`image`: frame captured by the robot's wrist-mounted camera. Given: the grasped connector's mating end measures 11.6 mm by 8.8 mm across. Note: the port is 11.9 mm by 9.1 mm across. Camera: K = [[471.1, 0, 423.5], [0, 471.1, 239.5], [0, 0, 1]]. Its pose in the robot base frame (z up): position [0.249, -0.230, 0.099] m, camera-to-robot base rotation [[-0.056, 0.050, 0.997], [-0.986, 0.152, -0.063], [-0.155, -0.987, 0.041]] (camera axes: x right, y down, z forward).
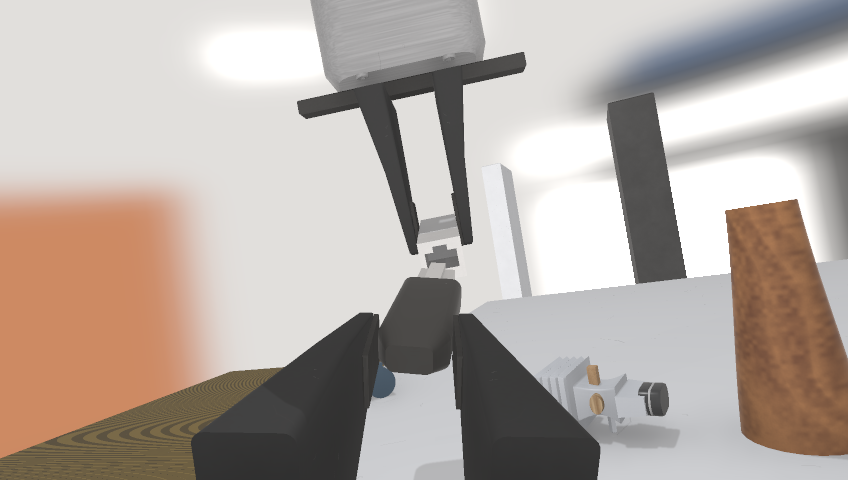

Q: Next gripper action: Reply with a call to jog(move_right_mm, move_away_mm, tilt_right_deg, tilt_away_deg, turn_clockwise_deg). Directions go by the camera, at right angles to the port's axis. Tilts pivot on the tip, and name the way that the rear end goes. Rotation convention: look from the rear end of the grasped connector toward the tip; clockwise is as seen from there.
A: jog(1.6, -2.9, 8, -3, -12)
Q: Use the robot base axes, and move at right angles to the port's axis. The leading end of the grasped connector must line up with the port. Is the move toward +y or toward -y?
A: -y
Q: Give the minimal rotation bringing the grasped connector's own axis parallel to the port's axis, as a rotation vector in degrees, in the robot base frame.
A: [-2, 2, 8]
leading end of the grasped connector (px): (438, 277)
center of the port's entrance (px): (442, 260)
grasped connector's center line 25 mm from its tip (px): (427, 307)
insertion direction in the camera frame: [0.02, -0.22, 0.97]
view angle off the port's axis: 15°
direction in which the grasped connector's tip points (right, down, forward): [0.15, -0.28, 0.95]
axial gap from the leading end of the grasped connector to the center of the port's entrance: 12 mm
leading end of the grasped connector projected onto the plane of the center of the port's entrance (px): (438, 267)
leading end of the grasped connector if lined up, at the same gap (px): (442, 269)
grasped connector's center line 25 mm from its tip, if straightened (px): (438, 303)
